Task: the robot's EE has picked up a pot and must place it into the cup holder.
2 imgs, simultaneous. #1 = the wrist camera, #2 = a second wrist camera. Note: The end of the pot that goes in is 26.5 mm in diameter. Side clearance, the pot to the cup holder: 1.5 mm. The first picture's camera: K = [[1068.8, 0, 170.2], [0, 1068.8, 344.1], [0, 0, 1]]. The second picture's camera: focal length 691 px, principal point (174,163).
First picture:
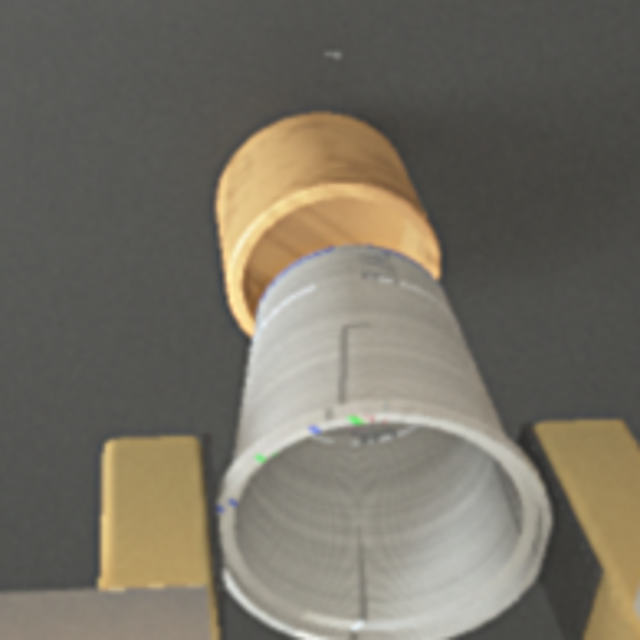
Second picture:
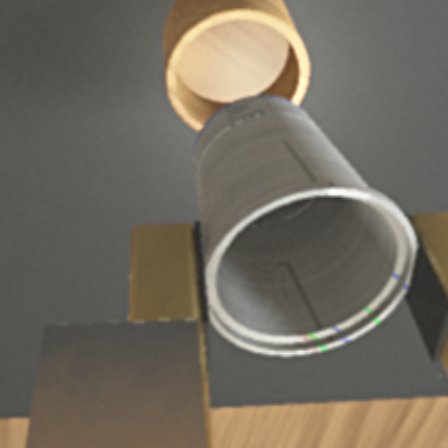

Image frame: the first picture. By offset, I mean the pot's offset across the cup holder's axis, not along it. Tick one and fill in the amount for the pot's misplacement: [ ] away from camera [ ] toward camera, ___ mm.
Toward camera, 6.4 mm
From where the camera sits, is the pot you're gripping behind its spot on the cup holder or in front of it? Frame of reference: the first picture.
In front
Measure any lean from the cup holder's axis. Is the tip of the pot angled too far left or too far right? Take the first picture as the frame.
Too far right
